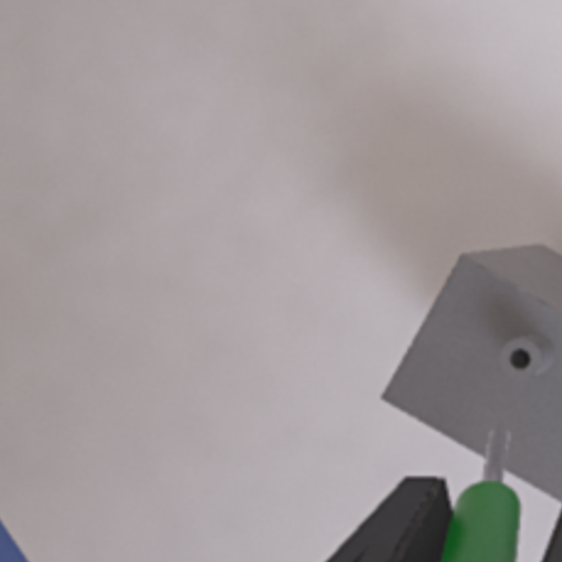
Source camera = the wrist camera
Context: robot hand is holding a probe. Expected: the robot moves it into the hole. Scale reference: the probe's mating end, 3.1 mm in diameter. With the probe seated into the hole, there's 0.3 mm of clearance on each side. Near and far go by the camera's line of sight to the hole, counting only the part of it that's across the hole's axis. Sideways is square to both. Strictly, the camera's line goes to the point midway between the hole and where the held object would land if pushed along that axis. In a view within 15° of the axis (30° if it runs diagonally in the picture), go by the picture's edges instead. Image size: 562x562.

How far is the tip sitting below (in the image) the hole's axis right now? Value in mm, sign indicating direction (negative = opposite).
+8.6
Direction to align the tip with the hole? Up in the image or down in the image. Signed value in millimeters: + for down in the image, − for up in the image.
-8.6
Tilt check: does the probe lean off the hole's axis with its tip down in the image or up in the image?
Up
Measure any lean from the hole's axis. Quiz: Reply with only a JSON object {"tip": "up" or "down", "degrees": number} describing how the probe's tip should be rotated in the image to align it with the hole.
{"tip": "down", "degrees": 16}
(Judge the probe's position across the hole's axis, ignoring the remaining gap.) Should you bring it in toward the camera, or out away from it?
In toward the camera
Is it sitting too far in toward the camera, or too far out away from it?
Too far out away from it
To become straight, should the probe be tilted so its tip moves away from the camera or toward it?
It should be tilted so its tip moves toward the camera.
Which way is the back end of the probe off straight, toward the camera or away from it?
Toward the camera, by 11°.
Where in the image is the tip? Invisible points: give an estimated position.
(500, 425)
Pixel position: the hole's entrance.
(520, 359)
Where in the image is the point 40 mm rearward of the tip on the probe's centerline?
(483, 534)
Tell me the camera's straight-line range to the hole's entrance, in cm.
19.7 cm
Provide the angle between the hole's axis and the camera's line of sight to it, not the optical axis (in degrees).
21°
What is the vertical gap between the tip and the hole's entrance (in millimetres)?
7.8 mm
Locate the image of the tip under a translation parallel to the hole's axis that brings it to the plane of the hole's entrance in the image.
(516, 416)
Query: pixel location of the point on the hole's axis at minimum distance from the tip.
(504, 366)
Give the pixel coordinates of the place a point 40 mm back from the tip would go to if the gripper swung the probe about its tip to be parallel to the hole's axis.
(390, 490)
